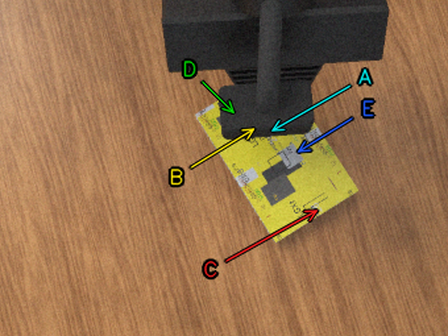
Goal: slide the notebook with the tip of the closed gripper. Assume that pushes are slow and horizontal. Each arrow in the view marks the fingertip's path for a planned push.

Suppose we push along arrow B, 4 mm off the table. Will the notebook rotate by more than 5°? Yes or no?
Yes
